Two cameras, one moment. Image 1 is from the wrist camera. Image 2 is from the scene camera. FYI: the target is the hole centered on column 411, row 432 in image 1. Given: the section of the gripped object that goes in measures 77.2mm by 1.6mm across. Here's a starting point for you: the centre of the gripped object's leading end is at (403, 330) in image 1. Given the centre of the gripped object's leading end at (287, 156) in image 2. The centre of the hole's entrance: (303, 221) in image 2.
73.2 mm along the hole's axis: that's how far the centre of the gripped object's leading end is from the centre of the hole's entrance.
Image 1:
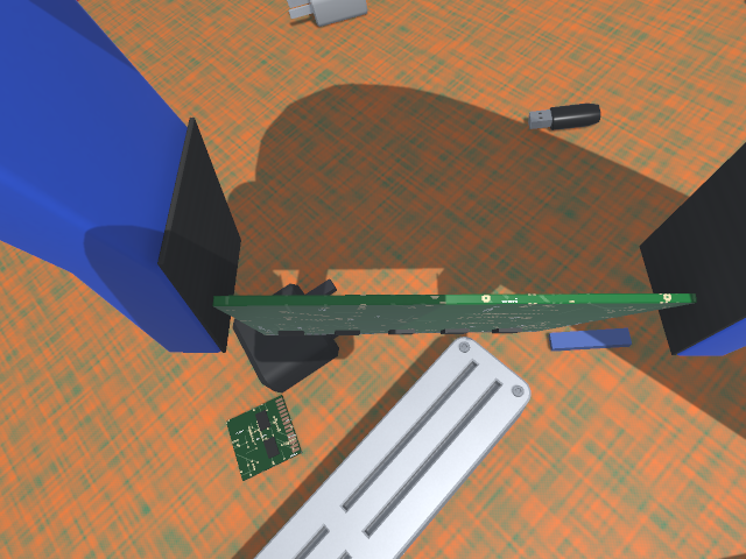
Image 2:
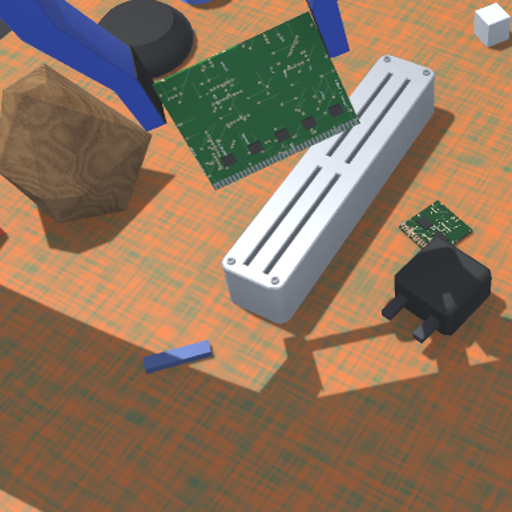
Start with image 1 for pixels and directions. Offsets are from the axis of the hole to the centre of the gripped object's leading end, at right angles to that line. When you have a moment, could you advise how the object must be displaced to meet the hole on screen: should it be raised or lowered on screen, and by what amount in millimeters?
Lowered, 17.6 mm
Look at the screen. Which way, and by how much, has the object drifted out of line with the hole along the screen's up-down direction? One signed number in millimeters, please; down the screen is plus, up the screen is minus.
-17.6 mm
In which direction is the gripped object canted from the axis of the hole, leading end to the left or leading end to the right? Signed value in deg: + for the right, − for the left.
-15
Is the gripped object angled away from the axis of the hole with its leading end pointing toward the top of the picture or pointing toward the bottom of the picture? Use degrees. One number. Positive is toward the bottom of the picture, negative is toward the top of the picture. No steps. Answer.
-15
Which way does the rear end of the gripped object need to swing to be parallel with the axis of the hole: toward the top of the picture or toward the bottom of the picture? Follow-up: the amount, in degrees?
Up, 15°
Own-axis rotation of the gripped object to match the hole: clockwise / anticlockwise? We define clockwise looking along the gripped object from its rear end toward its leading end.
Anticlockwise
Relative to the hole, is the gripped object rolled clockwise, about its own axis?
Yes
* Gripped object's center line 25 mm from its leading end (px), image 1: (420, 322)
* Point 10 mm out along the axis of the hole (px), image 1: (409, 428)
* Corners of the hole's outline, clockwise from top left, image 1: (471, 361), (476, 365), (347, 509), (343, 504)
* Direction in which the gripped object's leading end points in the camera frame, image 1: [-0.09, 0.18, 0.98]
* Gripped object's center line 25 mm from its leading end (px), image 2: (266, 116)
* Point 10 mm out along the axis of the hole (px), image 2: (301, 210)
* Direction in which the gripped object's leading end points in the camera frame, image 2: [0.35, 0.73, 0.59]
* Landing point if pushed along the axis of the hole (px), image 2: (301, 248)
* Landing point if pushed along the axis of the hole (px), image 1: (423, 388)
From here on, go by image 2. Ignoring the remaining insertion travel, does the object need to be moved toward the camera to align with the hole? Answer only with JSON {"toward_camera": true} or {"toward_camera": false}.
{"toward_camera": false}
